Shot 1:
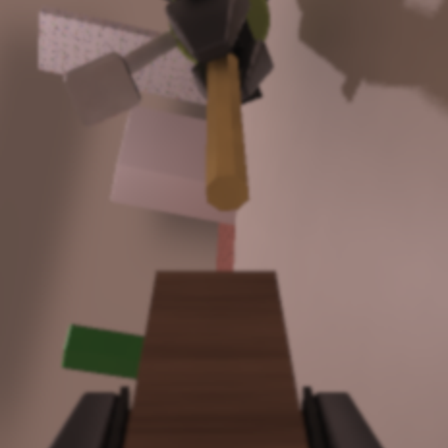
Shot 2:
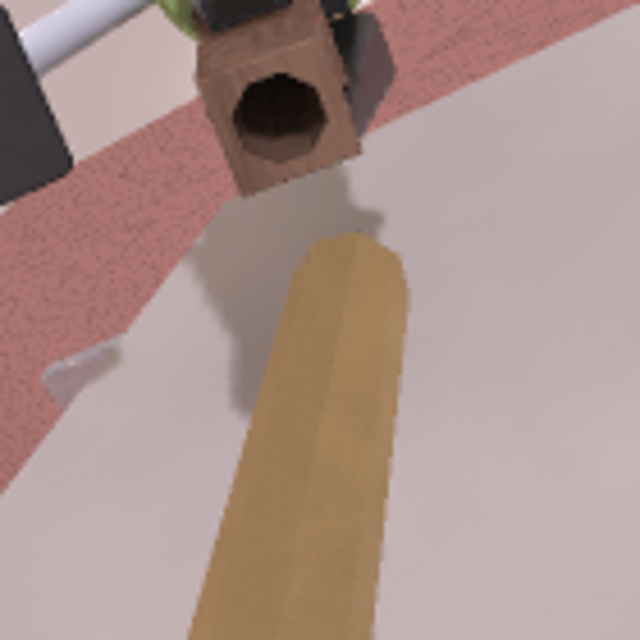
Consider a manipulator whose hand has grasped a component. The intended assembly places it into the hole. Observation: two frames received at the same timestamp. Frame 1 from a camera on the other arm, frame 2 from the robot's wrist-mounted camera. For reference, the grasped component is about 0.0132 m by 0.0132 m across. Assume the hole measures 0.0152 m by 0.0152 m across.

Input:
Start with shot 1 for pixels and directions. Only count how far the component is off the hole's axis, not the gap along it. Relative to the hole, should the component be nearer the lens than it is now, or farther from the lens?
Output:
Nearer

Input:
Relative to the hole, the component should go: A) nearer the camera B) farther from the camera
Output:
A

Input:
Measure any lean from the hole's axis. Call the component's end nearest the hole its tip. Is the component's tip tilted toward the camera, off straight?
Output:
No.

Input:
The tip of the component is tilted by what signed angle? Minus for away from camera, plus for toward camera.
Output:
-11°

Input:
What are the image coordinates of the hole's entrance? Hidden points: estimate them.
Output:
(216, 320)

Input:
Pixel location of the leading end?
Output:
(227, 193)

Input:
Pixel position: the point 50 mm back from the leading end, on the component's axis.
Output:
(224, 115)

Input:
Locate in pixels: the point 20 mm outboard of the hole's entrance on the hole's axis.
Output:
(216, 262)

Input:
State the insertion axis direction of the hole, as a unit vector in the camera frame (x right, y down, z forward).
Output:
[0.00, 0.29, -0.96]

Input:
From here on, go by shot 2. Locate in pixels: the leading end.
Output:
(351, 284)

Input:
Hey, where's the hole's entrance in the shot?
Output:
(279, 118)

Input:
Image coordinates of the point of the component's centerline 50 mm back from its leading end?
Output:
(299, 545)

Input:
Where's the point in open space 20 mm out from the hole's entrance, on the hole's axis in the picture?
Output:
(284, 155)

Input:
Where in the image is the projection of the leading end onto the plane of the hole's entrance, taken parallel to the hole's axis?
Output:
(317, 126)

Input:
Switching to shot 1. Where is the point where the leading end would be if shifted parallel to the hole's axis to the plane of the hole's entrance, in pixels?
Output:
(234, 343)
